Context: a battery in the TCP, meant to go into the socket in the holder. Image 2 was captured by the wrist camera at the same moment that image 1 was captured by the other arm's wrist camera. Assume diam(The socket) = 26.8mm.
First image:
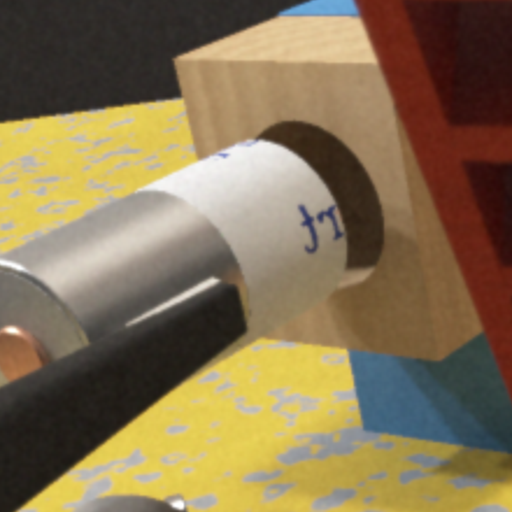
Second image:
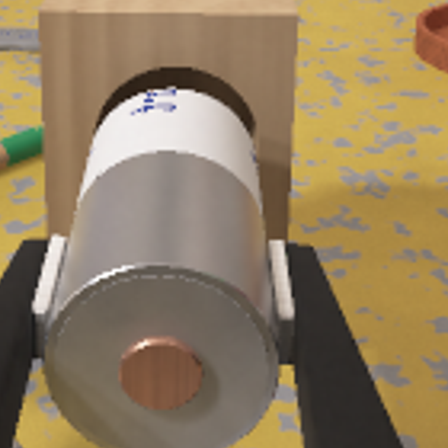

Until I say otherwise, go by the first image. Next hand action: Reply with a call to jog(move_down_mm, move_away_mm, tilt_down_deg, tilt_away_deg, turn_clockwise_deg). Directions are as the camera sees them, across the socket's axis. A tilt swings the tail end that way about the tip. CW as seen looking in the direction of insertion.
jog(0.1, -0.3, 0, 0, 0)
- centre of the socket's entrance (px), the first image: [312, 206]
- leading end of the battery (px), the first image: [278, 224]
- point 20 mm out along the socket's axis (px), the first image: [224, 253]
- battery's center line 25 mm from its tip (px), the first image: [161, 286]
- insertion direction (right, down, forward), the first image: [0.51, -0.44, 0.74]
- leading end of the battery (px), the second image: [172, 165]
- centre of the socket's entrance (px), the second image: [175, 143]
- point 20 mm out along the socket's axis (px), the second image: [172, 202]
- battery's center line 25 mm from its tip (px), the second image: [167, 249]
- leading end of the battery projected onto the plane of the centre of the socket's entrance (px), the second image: [174, 143]
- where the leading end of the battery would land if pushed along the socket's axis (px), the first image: [311, 207]
